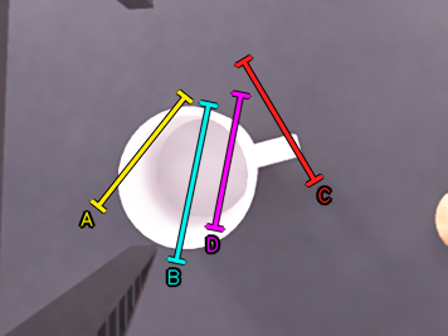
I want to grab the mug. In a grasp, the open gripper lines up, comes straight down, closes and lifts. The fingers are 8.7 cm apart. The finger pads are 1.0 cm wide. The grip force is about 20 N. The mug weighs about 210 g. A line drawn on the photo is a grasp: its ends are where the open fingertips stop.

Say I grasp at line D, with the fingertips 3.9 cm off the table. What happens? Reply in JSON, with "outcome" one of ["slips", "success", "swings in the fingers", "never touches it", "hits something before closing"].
{"outcome": "hits something before closing"}
